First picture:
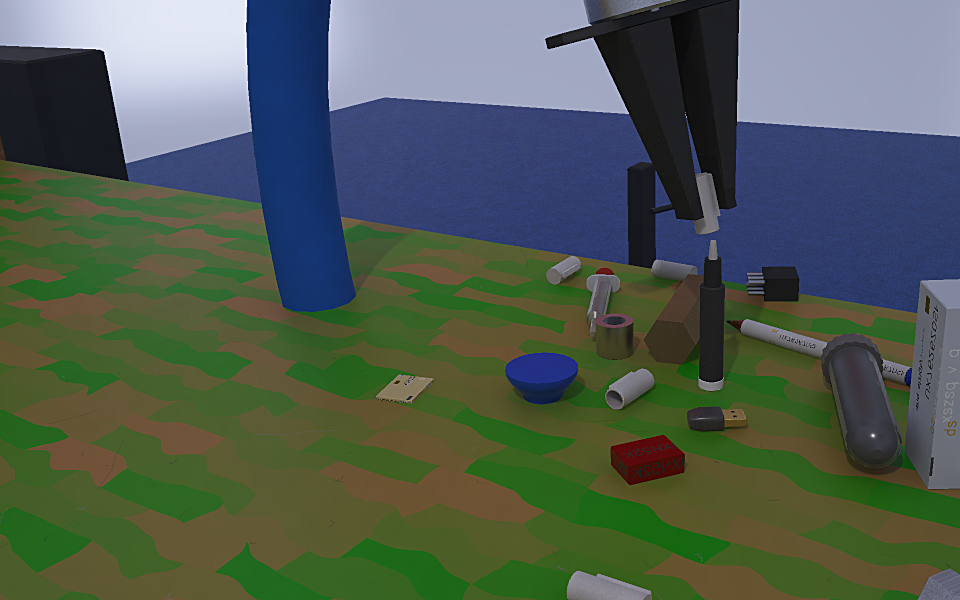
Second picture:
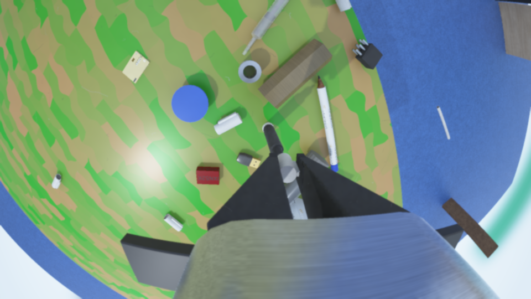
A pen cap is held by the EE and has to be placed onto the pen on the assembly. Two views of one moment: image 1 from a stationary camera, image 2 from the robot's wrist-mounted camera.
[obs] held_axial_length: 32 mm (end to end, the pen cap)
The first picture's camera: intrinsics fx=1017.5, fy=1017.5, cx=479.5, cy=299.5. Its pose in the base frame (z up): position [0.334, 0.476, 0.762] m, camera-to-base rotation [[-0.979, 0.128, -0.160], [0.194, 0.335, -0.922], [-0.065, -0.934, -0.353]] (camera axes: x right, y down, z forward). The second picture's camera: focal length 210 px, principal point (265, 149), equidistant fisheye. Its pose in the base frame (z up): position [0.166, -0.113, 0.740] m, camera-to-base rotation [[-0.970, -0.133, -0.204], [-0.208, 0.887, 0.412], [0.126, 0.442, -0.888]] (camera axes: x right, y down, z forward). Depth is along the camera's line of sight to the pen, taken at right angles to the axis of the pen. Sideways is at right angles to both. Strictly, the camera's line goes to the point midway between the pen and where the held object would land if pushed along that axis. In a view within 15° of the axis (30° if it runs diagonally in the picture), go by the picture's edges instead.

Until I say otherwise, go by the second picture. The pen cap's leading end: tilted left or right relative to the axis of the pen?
Right

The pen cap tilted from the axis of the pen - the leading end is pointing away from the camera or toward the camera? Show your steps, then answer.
If it were straight, the pen cap would be seen about 32° from end-on
It's seen about 19° from end-on
Its rear end leans 32 - 19 = 13° toward the camera, so its leading end points away from the camera
Final answer: Away

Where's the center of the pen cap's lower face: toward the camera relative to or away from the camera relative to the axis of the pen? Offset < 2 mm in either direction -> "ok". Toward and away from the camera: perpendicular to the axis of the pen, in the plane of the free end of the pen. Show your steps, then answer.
The second picture: leading end at (283, 160), pen at (282, 163)
The first picture: leading end at (707, 231), pen at (713, 240)
Let g be the gap along the axis, d the offset away from the second picture's camera, and s the offset to the right in the second picture
s ≈ 2.5 mm
In the second picture it looks -2.3 mm out along the axis: 0.54 g + 0.84 d - 0.01 s = -2.3
In the first picture it looks 5.3 mm out along the axis: 0.95 g - 0.17 d + 0.25 s = 5.3
Solving: g = 4.0 mm, d = -5.3 mm
Final answer: Toward
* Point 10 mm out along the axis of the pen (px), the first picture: (713, 223)
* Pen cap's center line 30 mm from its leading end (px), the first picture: (696, 179)
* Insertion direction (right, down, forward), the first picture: [0.06, 0.93, 0.35]
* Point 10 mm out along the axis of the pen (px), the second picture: (284, 169)
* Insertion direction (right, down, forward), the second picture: [-0.13, -0.44, 0.89]
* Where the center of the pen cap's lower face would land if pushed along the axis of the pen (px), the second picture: (282, 158)
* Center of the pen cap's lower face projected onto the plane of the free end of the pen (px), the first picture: (707, 238)
